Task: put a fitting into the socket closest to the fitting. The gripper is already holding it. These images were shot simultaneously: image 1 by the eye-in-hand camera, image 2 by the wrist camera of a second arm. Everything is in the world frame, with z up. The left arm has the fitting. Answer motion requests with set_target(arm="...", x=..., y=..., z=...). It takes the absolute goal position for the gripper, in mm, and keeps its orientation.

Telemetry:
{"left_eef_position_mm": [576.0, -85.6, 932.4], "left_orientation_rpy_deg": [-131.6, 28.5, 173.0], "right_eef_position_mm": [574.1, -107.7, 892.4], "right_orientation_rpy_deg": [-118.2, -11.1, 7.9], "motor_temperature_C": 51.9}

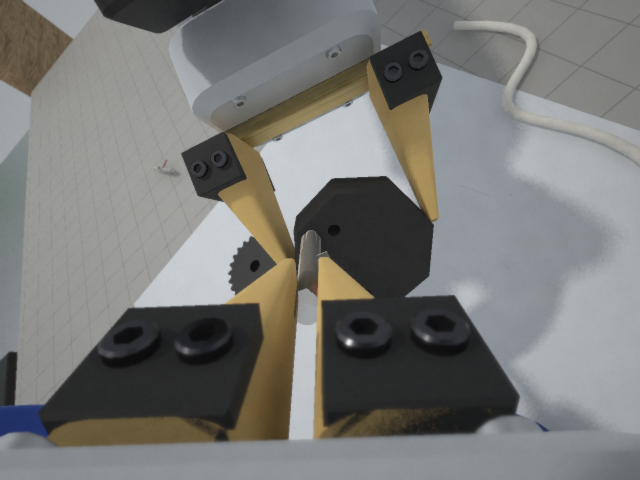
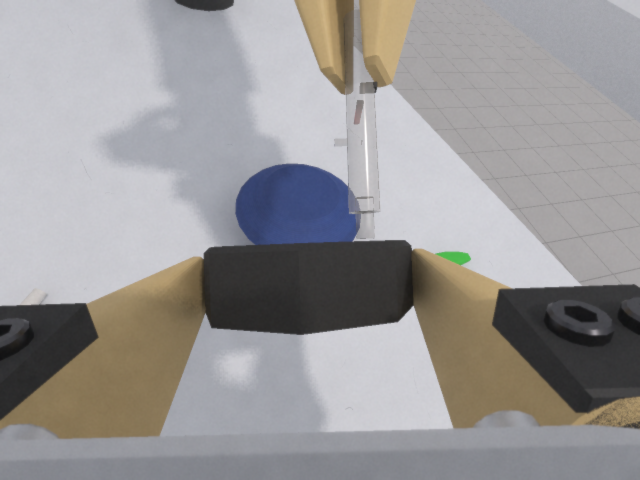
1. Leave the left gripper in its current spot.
set_target(arm="left", x=576.0, y=-85.6, z=932.4)
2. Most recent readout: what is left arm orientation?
[-131.6, 28.5, 173.0]
